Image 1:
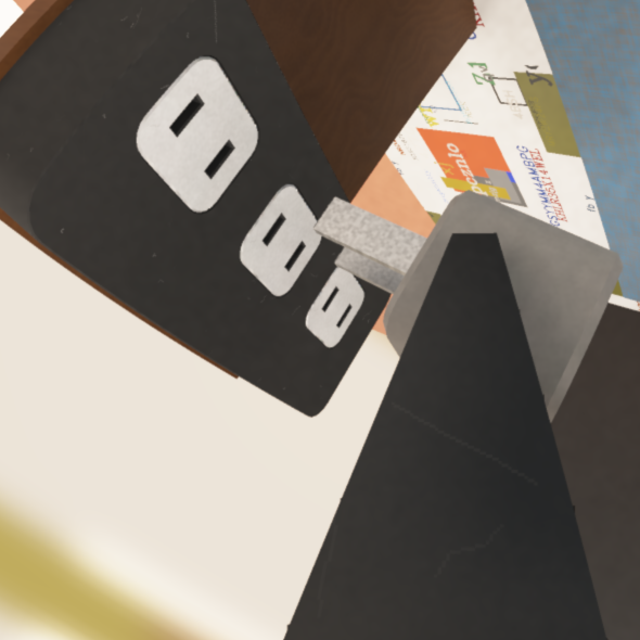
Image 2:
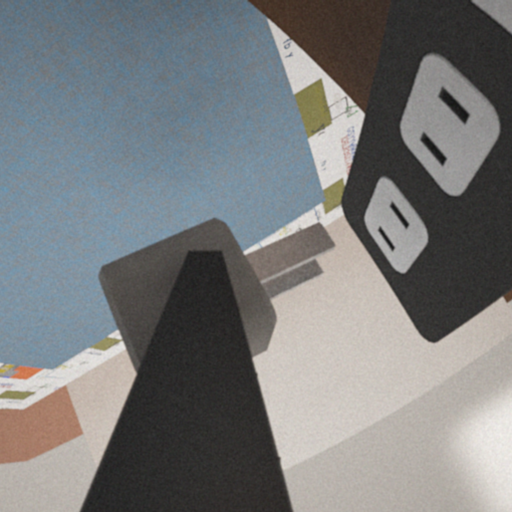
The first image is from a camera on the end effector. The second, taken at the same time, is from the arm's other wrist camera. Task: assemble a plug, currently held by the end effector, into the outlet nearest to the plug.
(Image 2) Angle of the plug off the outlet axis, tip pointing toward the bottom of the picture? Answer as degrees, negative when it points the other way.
+1

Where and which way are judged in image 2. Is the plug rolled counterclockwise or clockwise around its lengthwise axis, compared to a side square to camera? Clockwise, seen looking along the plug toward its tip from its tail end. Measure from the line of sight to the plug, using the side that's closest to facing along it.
counterclockwise

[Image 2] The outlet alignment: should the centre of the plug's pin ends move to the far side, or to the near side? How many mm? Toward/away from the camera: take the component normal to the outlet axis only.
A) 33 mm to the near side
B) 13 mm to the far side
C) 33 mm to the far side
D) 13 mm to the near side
B

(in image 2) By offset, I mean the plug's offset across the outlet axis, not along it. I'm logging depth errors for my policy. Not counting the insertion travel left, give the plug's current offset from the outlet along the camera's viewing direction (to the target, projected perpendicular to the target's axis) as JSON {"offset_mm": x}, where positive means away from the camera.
{"offset_mm": -13}

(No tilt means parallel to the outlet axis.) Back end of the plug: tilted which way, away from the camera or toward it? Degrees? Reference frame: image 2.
Toward the camera, 3°
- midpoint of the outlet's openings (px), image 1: (204, 138)
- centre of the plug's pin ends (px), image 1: (334, 232)
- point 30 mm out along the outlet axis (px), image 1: (336, 192)
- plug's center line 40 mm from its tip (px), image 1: (555, 336)
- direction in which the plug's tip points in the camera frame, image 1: [-0.88, -0.40, 0.26]
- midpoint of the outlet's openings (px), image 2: (392, 227)
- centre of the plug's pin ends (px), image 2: (322, 249)
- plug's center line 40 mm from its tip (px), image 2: (149, 328)
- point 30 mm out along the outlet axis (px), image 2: (295, 277)
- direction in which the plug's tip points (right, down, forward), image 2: [0.91, -0.40, 0.11]
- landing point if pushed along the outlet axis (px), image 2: (410, 204)
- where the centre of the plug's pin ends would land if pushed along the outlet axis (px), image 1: (231, 185)

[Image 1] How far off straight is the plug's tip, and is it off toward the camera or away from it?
3°, toward the camera

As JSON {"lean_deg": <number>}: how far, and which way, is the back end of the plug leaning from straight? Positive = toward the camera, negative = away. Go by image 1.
{"lean_deg": -3}
